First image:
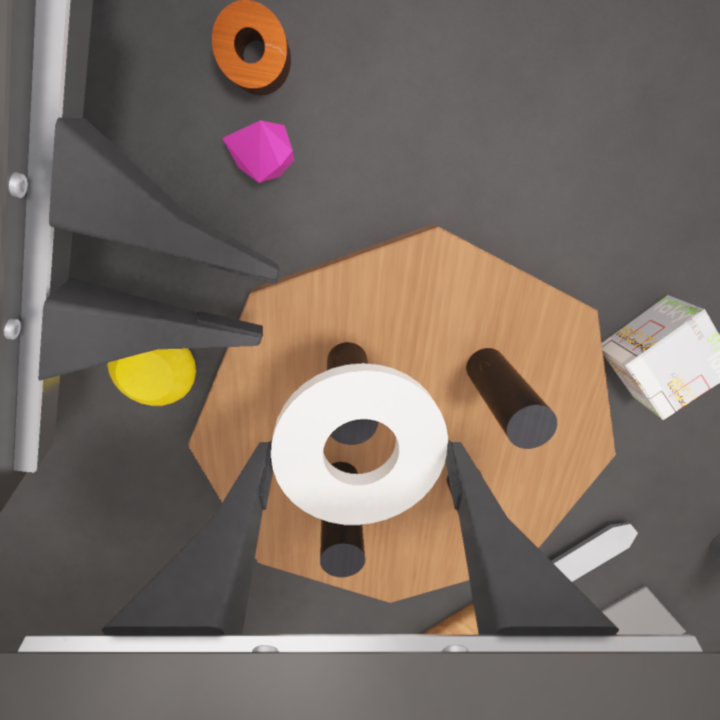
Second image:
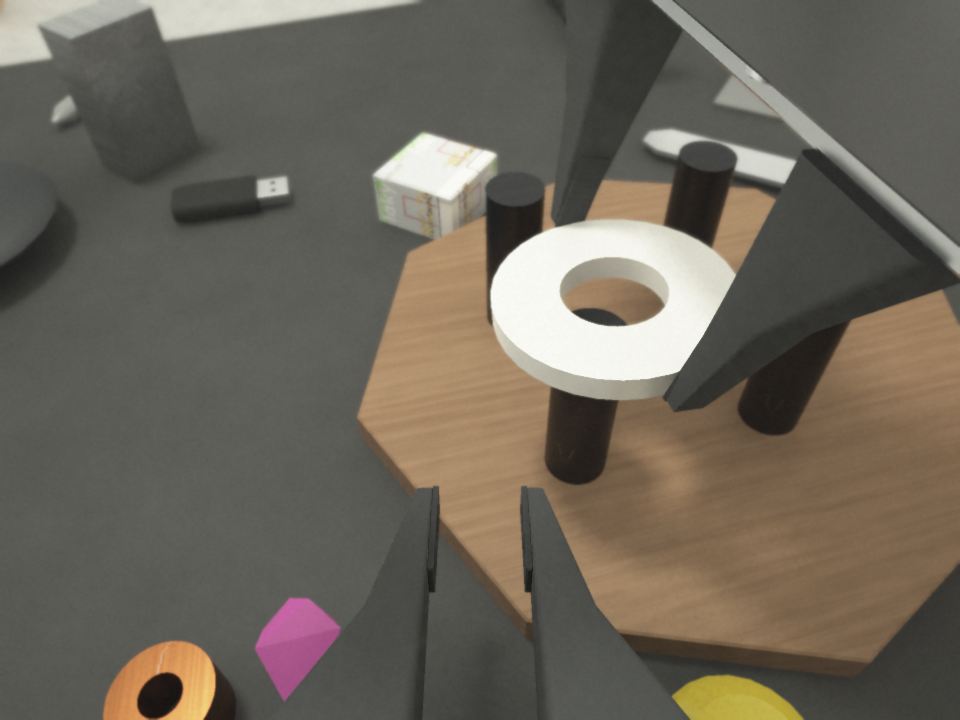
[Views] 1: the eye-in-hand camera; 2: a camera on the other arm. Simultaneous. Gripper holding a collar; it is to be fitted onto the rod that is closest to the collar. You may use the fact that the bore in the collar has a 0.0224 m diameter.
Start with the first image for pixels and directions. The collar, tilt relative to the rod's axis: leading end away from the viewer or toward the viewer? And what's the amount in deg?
Away, 2 deg
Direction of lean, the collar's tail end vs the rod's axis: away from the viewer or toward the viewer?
Toward
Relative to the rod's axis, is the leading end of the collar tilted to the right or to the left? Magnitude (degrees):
Left, 3 deg
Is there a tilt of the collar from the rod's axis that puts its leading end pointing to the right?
No
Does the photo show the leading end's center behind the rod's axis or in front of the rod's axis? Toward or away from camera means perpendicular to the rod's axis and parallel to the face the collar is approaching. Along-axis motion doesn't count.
Behind
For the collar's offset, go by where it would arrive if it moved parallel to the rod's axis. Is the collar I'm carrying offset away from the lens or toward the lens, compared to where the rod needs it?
It's offset away from the lens.
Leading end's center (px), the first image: (359, 442)
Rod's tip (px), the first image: (352, 422)
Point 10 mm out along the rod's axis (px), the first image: (353, 441)
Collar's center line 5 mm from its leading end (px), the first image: (361, 451)
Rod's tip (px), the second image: (593, 333)
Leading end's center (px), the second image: (612, 310)
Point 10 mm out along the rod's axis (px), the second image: (598, 298)
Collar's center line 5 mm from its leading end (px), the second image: (613, 292)
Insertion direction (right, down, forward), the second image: [0.02, 0.67, 0.74]
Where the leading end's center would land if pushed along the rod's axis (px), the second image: (610, 321)
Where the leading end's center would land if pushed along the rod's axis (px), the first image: (358, 436)
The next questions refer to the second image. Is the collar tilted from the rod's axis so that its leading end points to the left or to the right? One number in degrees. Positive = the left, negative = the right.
-4
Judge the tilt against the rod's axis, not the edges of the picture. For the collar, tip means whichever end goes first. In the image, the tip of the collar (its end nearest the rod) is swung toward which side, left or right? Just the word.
right
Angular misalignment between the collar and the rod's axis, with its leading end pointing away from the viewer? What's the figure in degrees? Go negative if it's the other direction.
-1
